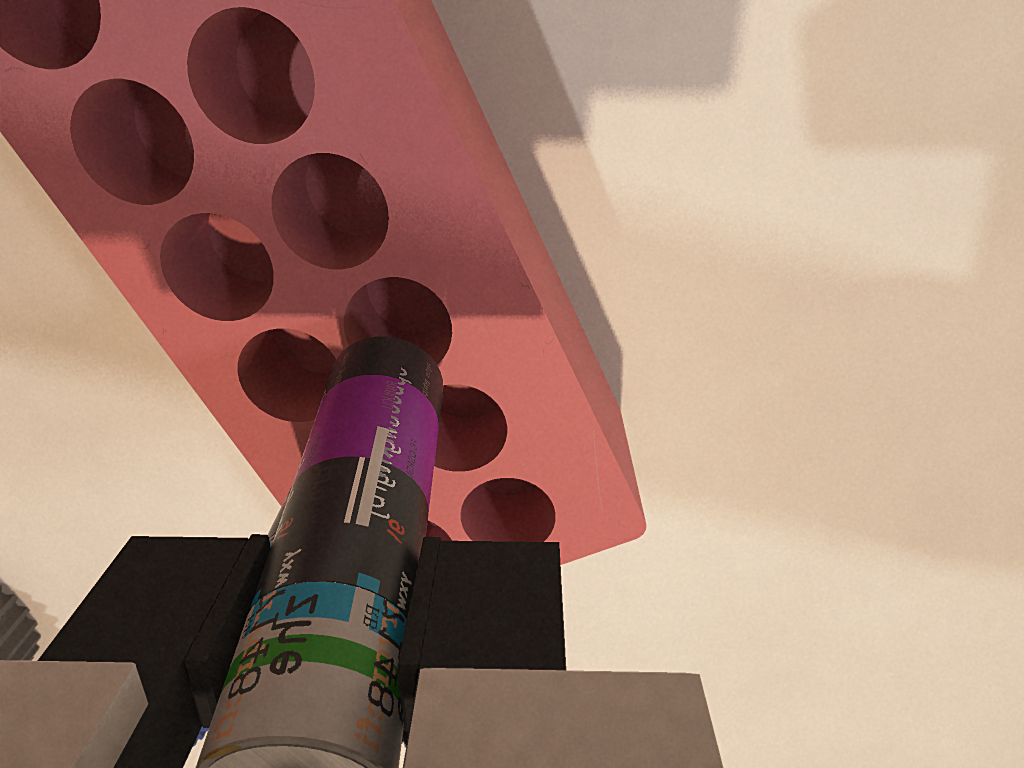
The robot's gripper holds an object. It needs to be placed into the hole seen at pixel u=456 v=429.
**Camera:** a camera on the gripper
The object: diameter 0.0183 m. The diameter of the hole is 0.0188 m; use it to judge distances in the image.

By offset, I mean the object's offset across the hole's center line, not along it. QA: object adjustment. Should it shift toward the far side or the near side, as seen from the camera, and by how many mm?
Far side, 11 mm

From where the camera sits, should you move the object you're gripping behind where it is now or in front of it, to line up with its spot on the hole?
Behind

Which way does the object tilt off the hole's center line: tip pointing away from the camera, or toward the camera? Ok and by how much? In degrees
7 deg toward

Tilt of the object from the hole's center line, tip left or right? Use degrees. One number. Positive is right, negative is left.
-4

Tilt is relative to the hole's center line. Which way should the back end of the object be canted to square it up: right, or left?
It should be canted left.

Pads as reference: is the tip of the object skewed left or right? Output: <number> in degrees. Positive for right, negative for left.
-2
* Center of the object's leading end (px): (387, 382)
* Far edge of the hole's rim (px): (444, 469)
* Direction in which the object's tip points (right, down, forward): [-0.01, -0.58, 0.82]
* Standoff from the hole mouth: 9 mm
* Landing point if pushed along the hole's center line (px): (396, 358)
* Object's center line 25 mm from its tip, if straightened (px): (355, 467)
